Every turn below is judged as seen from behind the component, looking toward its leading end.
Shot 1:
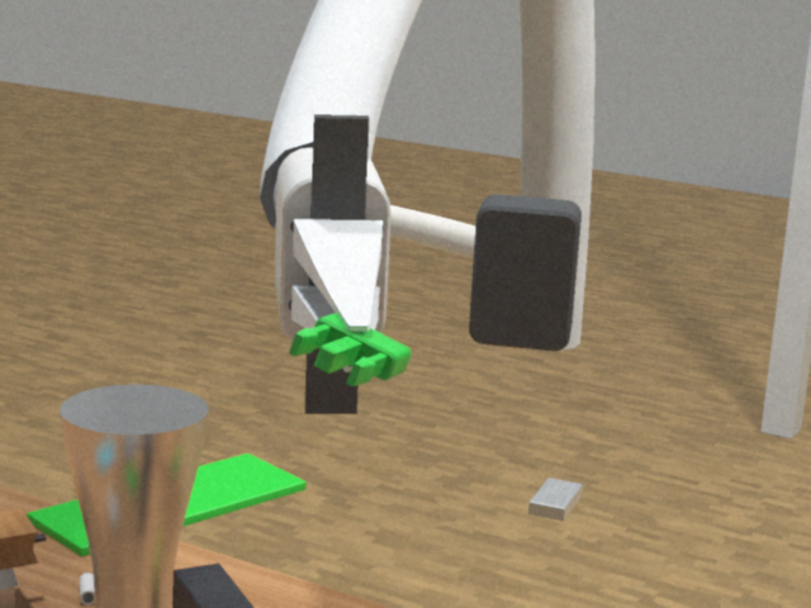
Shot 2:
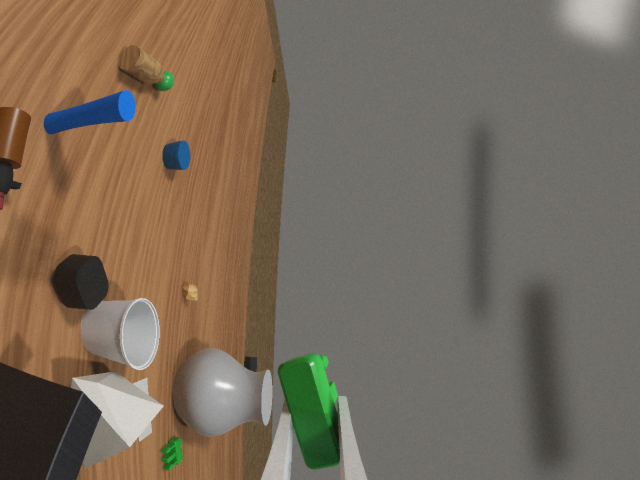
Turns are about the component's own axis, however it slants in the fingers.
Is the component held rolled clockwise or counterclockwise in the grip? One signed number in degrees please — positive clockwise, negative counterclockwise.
-16

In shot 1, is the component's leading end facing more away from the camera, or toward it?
toward
